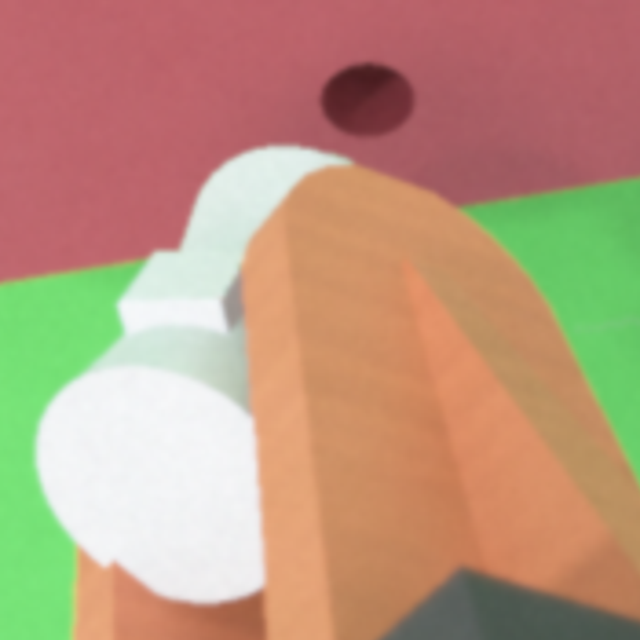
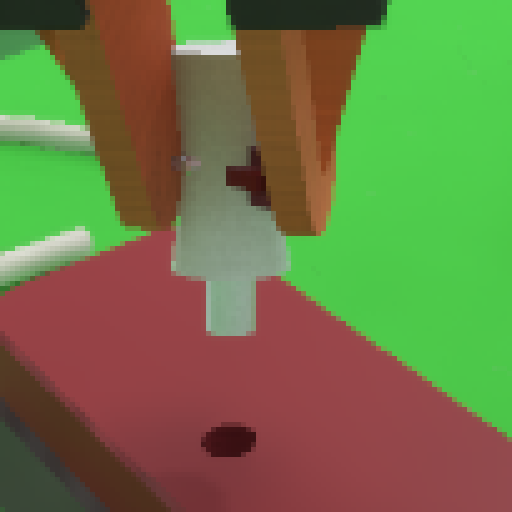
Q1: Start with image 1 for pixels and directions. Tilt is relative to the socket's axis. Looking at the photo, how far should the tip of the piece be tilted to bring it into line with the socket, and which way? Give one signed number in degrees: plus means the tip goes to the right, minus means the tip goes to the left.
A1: -15°
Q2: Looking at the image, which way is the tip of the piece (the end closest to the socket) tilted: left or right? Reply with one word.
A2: right
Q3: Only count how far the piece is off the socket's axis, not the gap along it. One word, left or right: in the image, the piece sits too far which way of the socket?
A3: left
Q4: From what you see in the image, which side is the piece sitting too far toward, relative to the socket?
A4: The left
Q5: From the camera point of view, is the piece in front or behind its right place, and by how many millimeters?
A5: In front, 3 mm
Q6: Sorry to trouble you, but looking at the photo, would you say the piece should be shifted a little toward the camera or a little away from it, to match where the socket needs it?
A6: away
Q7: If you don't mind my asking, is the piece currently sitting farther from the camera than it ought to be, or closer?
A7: closer
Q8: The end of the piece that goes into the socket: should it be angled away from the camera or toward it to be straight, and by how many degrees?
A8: Toward the camera, 11°
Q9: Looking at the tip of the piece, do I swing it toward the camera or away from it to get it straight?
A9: Toward
